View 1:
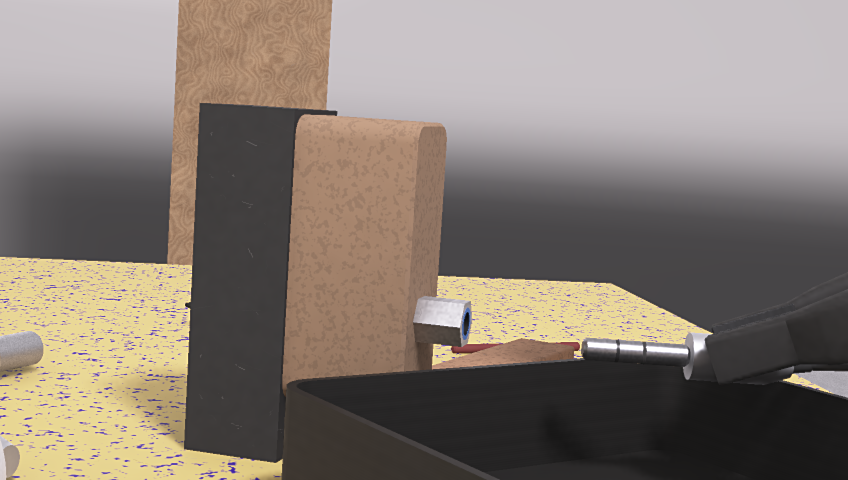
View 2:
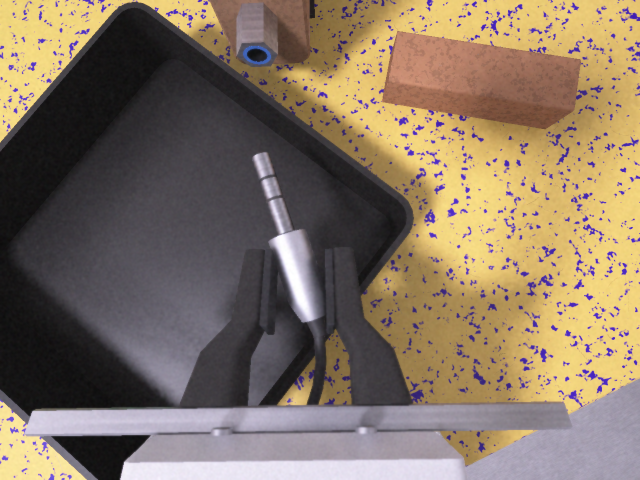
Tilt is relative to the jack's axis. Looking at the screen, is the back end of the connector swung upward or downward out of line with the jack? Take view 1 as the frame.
upward
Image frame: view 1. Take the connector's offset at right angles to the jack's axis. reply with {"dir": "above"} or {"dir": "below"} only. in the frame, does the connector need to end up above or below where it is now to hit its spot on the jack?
{"dir": "above"}
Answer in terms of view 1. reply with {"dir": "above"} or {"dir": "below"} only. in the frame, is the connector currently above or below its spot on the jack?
{"dir": "below"}
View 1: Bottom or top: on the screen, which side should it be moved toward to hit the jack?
top
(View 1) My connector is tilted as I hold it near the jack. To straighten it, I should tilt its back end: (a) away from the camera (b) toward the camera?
b
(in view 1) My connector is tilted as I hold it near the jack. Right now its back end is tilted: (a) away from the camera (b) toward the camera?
a
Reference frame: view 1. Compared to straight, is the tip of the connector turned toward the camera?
Yes
